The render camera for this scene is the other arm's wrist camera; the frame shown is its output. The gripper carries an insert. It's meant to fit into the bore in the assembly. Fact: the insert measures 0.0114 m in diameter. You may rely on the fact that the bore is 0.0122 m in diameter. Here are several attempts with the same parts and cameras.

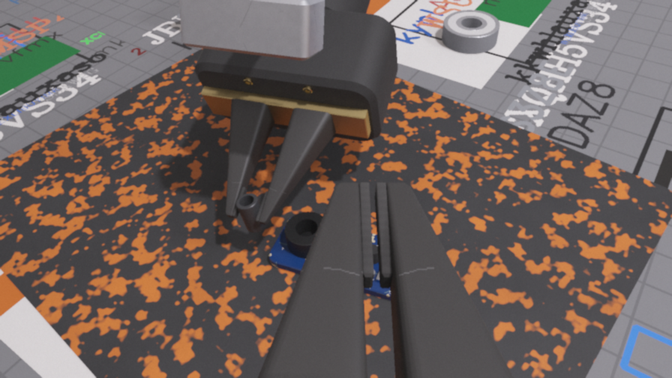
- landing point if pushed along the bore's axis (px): (258, 232)
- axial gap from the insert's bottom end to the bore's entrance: 0.0065 m

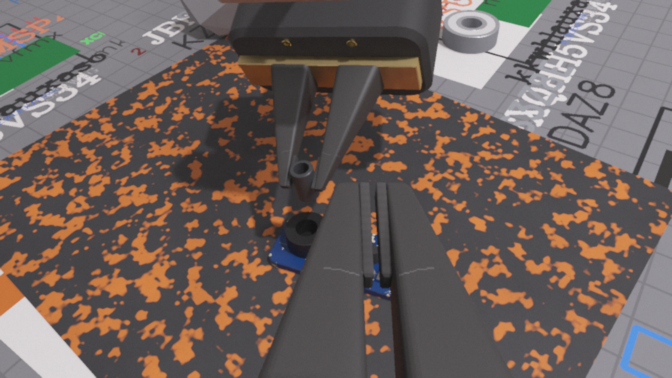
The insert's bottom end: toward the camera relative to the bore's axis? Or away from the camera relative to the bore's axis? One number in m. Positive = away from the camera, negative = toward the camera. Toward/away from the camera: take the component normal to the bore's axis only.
-0.0019
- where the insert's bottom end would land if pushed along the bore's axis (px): (313, 229)
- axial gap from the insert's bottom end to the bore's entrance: 0.0282 m

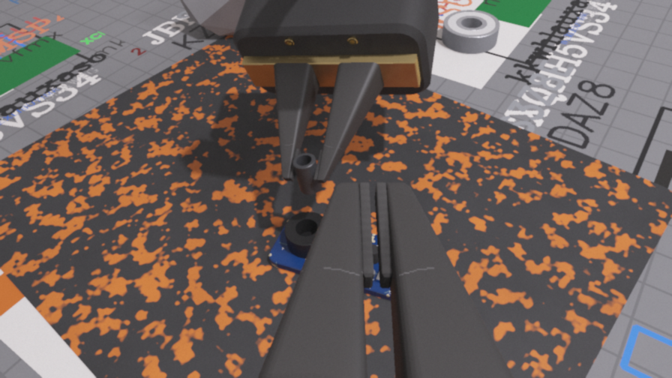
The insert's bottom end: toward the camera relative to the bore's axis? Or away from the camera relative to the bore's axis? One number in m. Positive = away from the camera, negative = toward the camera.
+0.0035
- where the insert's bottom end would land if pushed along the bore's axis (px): (315, 221)
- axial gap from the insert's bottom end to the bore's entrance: 0.0271 m

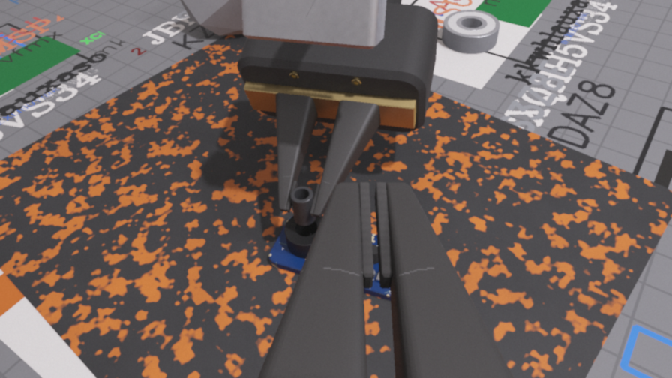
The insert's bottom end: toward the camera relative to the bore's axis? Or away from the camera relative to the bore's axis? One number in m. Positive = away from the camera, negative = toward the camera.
0.0000
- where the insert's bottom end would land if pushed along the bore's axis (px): (306, 227)
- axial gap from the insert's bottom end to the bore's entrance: 0.0082 m
